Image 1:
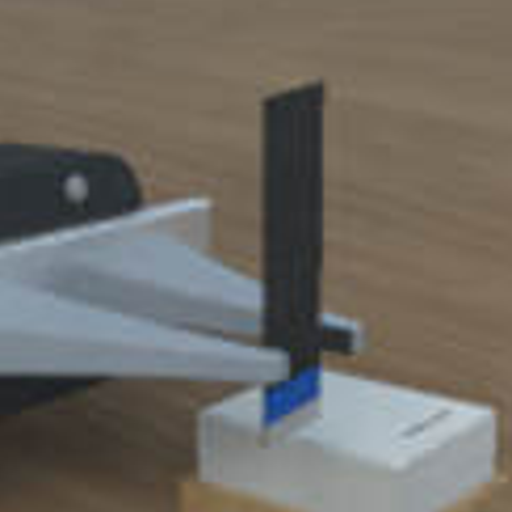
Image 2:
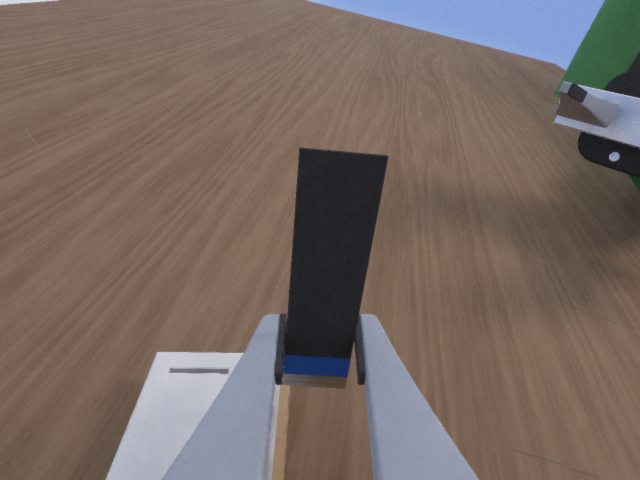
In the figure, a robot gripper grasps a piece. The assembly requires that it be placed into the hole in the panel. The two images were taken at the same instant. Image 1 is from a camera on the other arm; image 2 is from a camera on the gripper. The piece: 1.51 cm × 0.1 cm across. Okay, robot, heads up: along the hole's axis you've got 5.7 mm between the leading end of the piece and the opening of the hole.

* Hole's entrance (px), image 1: (428, 421)
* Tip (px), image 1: (292, 431)
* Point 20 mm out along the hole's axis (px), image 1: (430, 316)
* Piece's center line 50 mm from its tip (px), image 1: (293, 143)
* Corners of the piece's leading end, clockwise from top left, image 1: (262, 447), (316, 415), (321, 417), (267, 449)
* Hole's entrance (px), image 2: (198, 370)
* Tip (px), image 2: (314, 385)
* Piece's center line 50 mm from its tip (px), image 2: (338, 197)
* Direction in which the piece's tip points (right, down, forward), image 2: [-0.09, 0.85, 0.51]
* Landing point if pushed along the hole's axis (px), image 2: (313, 399)
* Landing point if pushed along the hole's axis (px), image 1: (292, 463)

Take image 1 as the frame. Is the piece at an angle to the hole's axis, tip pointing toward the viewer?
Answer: No

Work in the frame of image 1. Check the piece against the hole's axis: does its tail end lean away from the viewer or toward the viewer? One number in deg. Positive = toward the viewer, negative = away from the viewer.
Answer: 5.6

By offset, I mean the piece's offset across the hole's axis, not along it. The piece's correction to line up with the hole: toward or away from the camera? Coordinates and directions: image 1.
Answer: Away

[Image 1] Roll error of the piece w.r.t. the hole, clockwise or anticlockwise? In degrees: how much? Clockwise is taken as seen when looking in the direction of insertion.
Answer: 0.0 degrees

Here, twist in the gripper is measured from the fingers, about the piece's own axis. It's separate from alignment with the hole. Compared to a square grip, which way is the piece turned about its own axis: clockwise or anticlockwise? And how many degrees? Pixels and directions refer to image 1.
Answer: Anticlockwise, 0.3 degrees

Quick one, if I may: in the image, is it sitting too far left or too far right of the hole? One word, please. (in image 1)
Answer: left

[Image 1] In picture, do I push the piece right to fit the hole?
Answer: Yes
